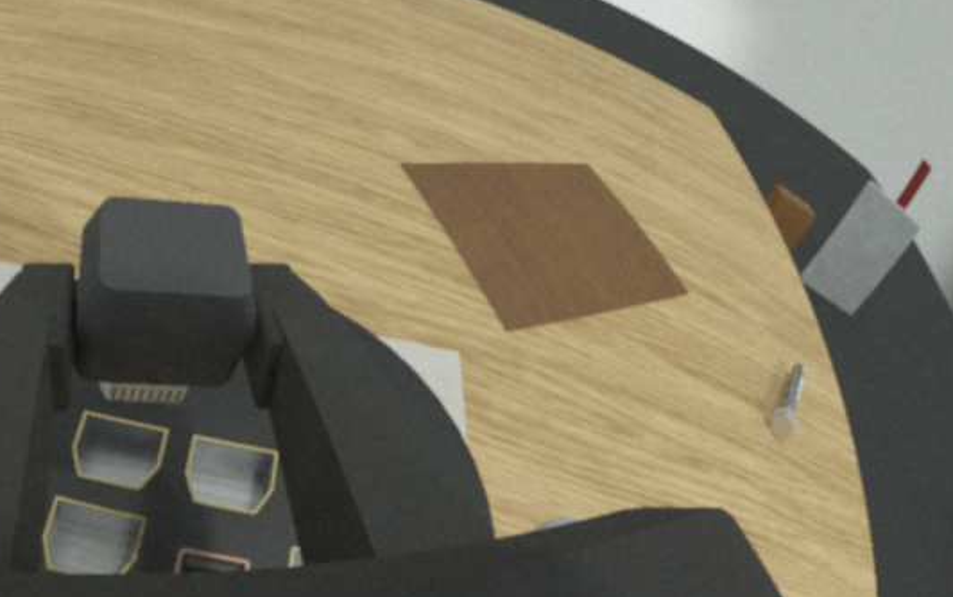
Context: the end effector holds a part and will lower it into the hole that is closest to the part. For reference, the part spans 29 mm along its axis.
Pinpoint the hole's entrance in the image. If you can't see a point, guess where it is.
(117, 450)

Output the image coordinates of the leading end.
(142, 365)

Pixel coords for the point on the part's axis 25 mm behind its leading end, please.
(169, 264)

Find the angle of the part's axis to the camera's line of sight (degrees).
31.6°

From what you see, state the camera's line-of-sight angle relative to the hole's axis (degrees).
25.9°

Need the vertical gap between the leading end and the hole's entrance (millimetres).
30.7 mm

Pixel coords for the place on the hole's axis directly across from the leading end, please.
(118, 366)

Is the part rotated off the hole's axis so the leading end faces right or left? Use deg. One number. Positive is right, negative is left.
-5.7

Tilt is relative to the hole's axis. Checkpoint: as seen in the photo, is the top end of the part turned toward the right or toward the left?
right

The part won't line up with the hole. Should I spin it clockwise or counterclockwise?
Spin it 14.6° clockwise.

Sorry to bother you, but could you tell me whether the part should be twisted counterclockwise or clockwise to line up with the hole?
Clockwise

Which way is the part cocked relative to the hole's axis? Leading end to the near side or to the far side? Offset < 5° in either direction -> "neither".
neither

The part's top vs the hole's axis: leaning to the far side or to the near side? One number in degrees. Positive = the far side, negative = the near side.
-3.1
